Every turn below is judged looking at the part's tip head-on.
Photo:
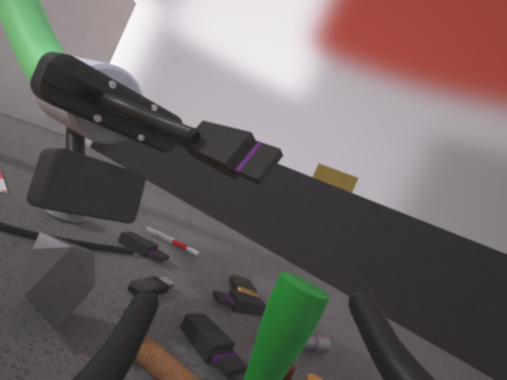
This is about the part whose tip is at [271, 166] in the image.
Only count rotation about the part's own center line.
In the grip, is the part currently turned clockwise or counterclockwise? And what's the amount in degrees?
clockwise, 22°
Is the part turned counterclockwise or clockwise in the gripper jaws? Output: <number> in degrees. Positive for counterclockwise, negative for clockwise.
-22
